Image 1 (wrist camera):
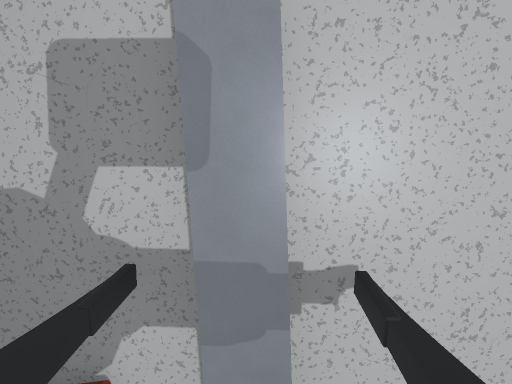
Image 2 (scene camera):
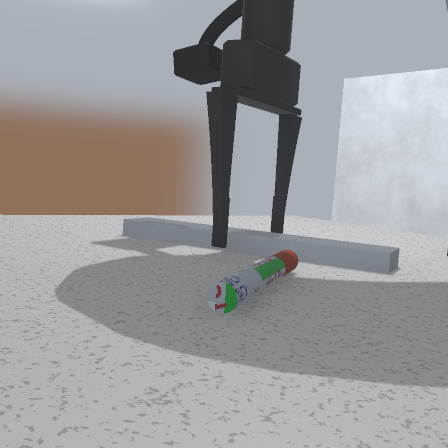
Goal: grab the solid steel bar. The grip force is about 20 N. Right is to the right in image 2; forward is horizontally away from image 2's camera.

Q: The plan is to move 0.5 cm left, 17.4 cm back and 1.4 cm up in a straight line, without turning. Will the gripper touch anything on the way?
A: Yes.
